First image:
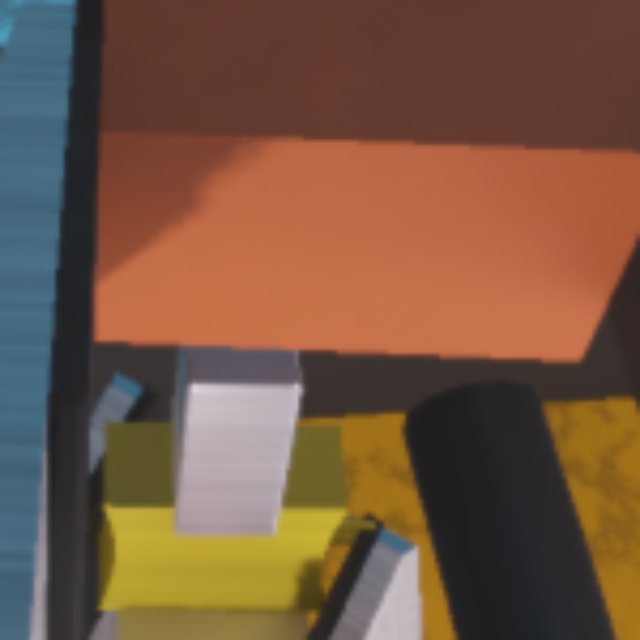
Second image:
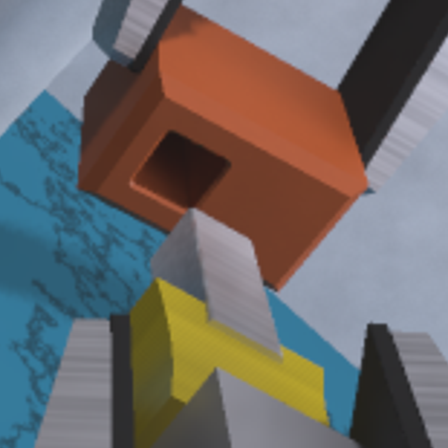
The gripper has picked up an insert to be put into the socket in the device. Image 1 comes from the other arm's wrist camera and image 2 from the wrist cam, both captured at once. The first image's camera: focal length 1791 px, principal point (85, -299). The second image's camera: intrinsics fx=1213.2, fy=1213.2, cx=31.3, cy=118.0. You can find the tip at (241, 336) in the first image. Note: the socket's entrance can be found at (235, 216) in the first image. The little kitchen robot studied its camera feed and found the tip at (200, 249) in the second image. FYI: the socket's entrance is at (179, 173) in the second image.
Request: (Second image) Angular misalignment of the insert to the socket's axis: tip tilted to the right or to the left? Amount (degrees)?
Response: 3 deg left

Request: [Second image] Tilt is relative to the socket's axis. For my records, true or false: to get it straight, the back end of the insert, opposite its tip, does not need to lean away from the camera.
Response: False

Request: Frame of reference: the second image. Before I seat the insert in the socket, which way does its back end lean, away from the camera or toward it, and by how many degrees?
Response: Toward the camera, by 5 degrees.

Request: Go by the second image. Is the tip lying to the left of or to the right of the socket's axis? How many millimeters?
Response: 1.5 mm right

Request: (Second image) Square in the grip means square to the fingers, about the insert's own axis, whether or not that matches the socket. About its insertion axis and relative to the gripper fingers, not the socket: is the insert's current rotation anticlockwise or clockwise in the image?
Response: clockwise

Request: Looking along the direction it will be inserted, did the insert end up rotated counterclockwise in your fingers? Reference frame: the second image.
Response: No
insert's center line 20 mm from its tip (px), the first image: (222, 481)
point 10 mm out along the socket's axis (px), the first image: (225, 292)
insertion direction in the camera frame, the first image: [0.01, -0.70, -0.71]
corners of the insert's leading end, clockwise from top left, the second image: (190, 204), (252, 239), (209, 294), (148, 260)
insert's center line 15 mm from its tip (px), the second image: (216, 333)
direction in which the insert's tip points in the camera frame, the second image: [0.03, -0.40, 0.92]
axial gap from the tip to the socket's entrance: 14.7 mm
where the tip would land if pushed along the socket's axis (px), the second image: (193, 174)
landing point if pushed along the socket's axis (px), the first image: (257, 228)
